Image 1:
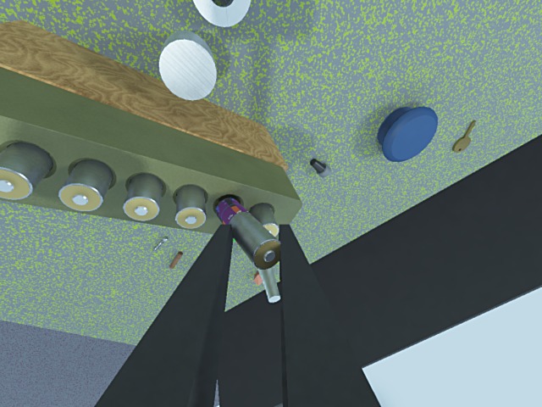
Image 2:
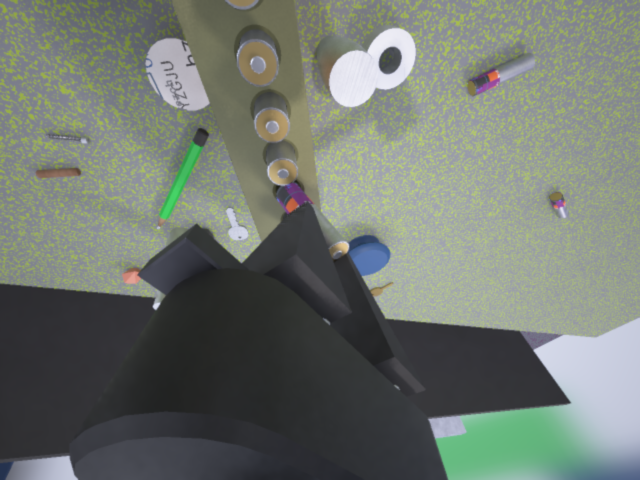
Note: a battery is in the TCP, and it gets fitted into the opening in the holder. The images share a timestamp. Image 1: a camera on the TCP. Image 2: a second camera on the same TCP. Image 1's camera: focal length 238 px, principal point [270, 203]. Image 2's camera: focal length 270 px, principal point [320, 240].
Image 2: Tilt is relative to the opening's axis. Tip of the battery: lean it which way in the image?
Right
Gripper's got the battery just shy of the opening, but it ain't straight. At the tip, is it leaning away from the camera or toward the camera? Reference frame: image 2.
Toward
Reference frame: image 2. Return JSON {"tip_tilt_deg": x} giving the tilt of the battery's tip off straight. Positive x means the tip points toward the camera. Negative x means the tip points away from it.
{"tip_tilt_deg": 4}
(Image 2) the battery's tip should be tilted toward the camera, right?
no
